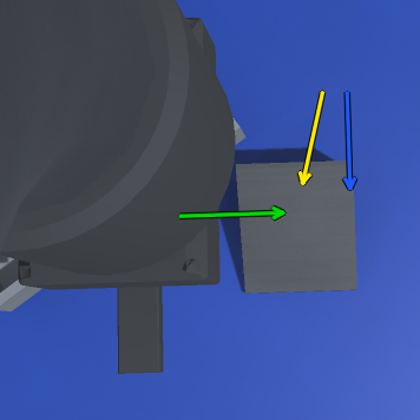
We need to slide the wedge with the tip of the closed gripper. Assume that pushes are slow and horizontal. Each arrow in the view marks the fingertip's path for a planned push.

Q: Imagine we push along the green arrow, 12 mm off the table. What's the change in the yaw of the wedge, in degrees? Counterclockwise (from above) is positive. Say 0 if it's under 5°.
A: 0
